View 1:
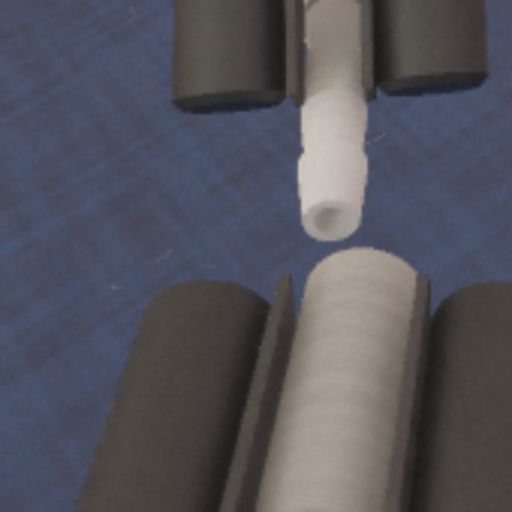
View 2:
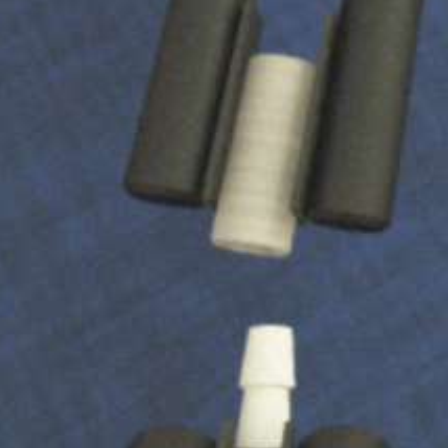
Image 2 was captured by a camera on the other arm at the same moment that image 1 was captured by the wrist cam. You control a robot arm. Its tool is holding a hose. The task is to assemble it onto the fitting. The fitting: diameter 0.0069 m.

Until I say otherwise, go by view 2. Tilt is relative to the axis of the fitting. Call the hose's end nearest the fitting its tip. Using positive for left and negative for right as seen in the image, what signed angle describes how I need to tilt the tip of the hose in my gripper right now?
-7°
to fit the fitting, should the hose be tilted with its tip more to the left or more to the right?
right
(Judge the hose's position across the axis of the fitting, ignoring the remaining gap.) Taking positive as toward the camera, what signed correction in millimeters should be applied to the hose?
-0.9 mm
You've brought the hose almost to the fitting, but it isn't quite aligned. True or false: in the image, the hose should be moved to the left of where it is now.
False
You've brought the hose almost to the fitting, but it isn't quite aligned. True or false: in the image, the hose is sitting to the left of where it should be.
True
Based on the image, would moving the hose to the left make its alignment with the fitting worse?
Yes
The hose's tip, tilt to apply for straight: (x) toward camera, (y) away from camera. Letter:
x
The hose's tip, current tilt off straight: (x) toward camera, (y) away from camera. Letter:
y
